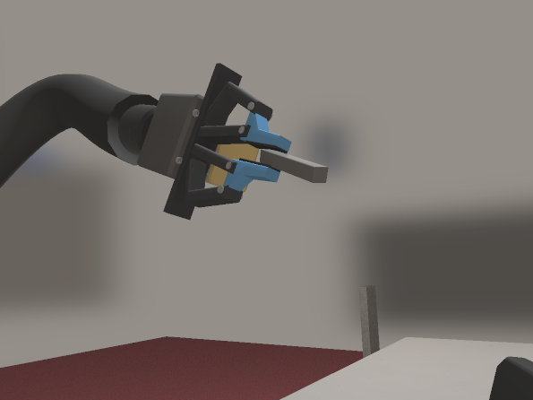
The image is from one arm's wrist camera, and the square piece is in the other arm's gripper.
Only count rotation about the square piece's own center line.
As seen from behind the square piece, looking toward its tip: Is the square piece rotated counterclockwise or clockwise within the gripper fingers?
Clockwise

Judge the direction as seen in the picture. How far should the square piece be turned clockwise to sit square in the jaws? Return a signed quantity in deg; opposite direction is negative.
20

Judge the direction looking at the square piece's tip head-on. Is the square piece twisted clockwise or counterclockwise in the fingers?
Counterclockwise

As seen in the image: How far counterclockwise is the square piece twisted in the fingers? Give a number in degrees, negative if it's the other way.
20
